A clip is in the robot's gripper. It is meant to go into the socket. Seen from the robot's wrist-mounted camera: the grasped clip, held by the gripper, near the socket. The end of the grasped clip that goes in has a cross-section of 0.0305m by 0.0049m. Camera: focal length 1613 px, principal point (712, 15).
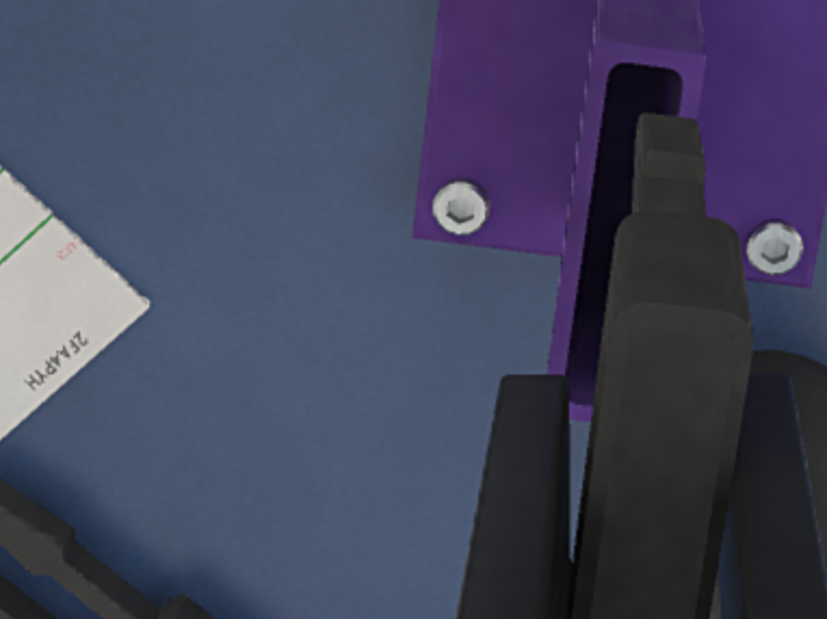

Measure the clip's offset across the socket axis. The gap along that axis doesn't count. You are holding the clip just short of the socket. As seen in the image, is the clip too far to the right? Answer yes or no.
Yes

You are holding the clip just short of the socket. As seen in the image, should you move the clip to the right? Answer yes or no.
No

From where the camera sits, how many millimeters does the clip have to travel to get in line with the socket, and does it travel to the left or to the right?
2.3 mm, to the left

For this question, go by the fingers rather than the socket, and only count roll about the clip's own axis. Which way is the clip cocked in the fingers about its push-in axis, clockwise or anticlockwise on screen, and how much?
clockwise, 7°

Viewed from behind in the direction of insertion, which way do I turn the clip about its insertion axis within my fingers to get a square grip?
Anticlockwise

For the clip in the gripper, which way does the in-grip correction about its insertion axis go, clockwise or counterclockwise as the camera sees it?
counterclockwise
